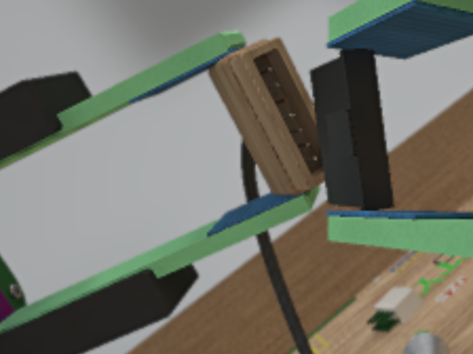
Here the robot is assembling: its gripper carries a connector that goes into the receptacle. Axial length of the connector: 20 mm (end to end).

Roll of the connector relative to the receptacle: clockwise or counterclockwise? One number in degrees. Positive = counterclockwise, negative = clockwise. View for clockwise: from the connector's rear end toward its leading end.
-20.2
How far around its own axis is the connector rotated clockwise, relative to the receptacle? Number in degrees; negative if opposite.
20.2
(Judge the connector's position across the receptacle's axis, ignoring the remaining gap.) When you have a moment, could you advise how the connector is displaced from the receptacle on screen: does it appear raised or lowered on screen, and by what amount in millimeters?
Lowered, 7.4 mm
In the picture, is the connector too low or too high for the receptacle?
It's too low in the picture.
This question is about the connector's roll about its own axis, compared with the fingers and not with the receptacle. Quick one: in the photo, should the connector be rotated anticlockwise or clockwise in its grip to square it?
It should be rotated clockwise in its grip.
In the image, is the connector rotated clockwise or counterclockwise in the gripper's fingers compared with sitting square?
counterclockwise
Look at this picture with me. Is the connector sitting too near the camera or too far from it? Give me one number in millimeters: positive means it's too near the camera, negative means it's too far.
-2.7 mm
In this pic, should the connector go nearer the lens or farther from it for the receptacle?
Nearer
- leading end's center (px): [331, 136]
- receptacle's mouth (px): [295, 114]
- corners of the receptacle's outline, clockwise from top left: [252, 59], [277, 47], [335, 165], [313, 178]
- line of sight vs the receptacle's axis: 23.5°
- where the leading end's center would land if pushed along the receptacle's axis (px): [312, 140]
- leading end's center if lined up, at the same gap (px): [313, 108]
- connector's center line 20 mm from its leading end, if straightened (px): [372, 129]
